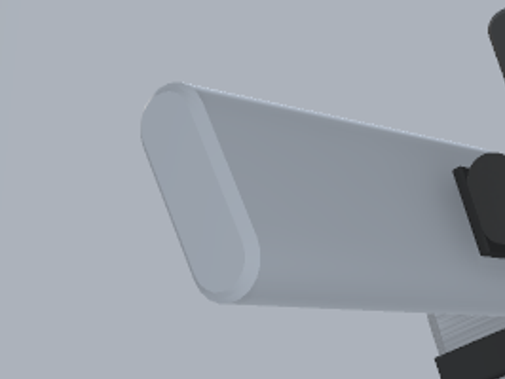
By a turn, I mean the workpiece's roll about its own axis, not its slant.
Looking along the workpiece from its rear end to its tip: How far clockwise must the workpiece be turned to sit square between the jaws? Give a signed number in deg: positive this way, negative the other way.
-7
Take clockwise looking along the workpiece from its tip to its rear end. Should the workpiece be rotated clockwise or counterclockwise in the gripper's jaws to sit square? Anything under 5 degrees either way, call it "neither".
Clockwise
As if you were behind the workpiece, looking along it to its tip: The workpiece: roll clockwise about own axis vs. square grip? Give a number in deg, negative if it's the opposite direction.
+7
